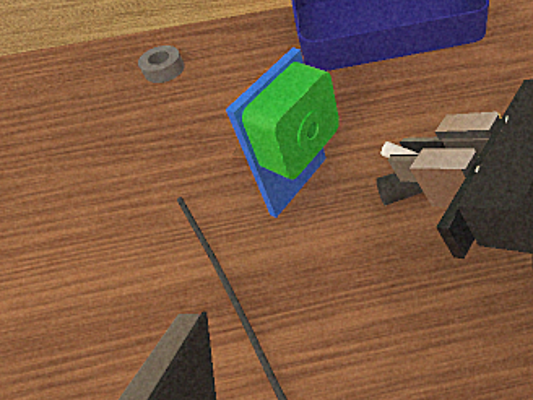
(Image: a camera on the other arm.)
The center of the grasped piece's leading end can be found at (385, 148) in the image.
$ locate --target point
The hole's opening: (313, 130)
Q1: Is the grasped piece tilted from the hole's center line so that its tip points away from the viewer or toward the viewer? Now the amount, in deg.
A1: Unclear from this view: somewhere between 7° toward and 23° away. A closer look or another angle would help.

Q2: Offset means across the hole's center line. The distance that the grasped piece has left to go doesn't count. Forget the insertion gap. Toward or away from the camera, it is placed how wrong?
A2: Too far away from the camera

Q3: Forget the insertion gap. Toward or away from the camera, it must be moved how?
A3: Toward the camera

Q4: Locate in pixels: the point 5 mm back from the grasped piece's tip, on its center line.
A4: (393, 151)

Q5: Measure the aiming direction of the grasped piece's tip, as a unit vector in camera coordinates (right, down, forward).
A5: [-0.86, -0.35, 0.37]

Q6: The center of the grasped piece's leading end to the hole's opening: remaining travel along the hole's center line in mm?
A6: 41.6 mm

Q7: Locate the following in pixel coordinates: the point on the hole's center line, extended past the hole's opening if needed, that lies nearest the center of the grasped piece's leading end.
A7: (376, 155)

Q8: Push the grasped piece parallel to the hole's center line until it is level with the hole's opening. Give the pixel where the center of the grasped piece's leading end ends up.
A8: (322, 124)
